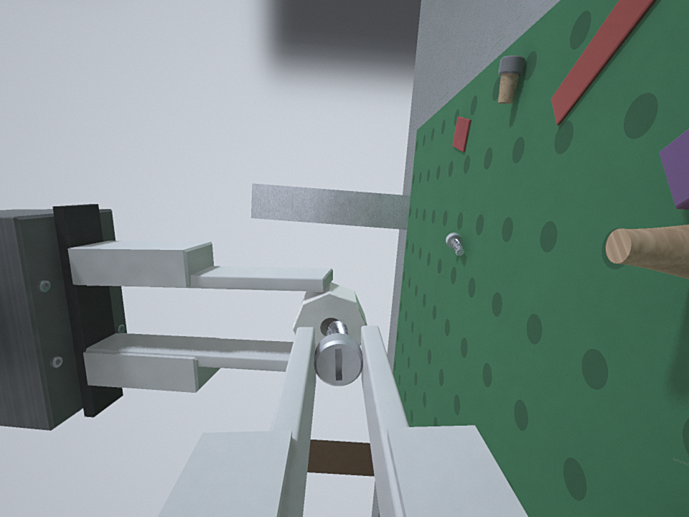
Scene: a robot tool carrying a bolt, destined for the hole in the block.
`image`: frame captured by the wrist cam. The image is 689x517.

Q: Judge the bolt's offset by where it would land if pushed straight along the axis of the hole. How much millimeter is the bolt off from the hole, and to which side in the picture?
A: 2.5 mm to the right

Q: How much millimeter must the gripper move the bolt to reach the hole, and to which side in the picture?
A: 2.5 mm to the left

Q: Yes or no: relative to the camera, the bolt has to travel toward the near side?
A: No

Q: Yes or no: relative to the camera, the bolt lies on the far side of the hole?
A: No

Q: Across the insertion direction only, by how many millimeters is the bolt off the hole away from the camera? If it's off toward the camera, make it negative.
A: -2.0 mm
